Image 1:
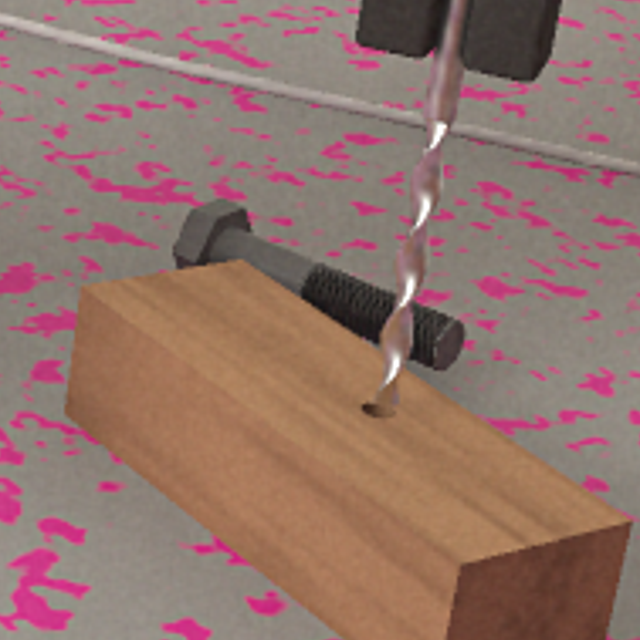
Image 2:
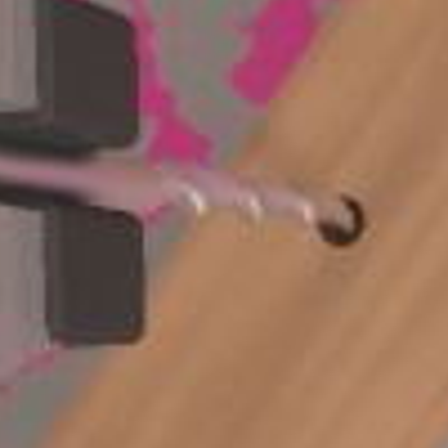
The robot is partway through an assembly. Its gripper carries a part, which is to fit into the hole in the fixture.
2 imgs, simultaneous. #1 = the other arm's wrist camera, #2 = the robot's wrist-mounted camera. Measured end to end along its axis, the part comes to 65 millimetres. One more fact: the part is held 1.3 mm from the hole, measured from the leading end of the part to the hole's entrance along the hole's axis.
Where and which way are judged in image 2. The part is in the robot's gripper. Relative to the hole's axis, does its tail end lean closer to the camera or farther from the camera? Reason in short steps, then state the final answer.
Leading end at [339, 212]
50 mm back along its center line: [39, 175]
If it were straight, that would be at [119, 161]
The difference has a component of 78.2 px farther from the camera
At about 14.64 px/mm, that's 78.2 / 14.64 = 5.3 mm
Its tail end leans asin(5.3 / 50) = 6° that way, so its leading end points closer to the camera
Final answer: farther
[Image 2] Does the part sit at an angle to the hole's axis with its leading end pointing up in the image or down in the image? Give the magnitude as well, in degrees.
up, 2°
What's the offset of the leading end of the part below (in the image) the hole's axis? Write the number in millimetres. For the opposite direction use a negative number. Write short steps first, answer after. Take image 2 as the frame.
Leading end at [339, 212], hole at [340, 221]
Gap along the axis ≈ 1.3 mm
Pushed straight in, it lands at [343, 213]
Its miss has a component of 8.2 px up in the image
Scale that way ≈ 11.86 px/mm
Offset = 8.2 / 11.86 = 0.7 mm
Final answer: -0.7
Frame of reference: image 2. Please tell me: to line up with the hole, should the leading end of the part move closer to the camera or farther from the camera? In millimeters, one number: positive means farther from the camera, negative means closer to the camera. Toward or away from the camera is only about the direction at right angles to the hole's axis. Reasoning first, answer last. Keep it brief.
Image 2: leading end at [339, 212], hole at [340, 221]
Image 1: leading end at [384, 402], hole at [378, 410]
Let g be the gap along the axis, d the offset away from image 2's camera, and s the offset downward in image 2
s ≈ -0.7 mm
In image 2 it looks 0.3 mm out along the axis: 0.28 g + 0.96 d + 0.01 s = 0.3
In image 1 it looks 1.0 mm out along the axis: 0.9 g + 0.4 d + 0.17 s = 1.0
Solving: g = 1.3 mm, d = 0.0 mm
Final answer: 0.0
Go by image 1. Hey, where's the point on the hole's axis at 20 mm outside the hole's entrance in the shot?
[405, 262]
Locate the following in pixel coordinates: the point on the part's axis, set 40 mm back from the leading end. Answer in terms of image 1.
[444, 87]
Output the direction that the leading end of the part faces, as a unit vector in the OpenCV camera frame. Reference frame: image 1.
[-0.15, 0.94, 0.29]
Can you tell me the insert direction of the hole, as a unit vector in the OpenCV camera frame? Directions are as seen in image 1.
[-0.12, 0.91, 0.40]
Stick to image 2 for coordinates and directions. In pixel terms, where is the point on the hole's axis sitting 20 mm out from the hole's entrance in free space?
[268, 205]
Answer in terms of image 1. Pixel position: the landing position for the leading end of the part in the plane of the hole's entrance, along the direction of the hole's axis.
[383, 412]
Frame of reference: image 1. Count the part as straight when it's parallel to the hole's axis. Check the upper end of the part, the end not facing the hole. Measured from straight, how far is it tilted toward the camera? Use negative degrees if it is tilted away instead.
-7°
